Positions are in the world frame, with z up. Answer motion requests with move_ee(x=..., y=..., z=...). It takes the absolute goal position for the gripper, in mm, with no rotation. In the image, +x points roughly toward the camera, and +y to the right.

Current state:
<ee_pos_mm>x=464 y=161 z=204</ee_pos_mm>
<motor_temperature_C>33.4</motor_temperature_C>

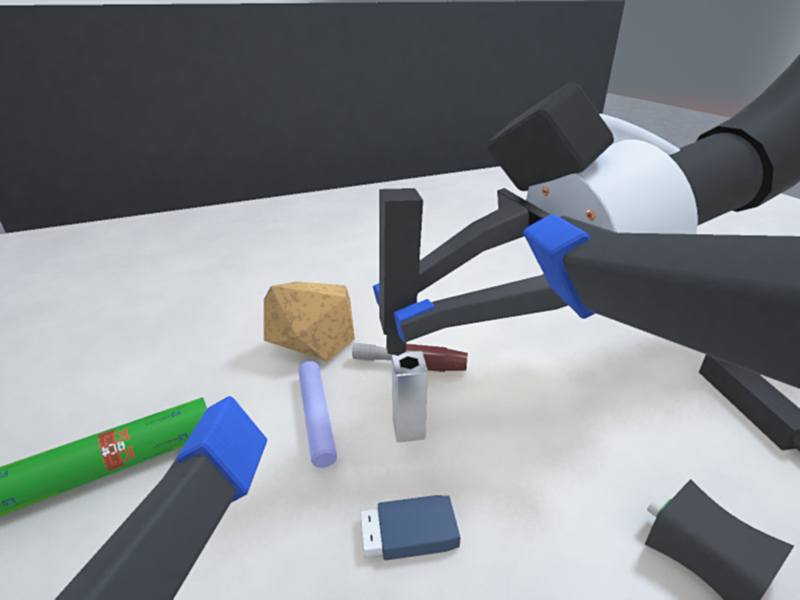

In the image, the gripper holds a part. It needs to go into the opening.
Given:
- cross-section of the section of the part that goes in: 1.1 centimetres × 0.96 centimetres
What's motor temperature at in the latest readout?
33.4 C
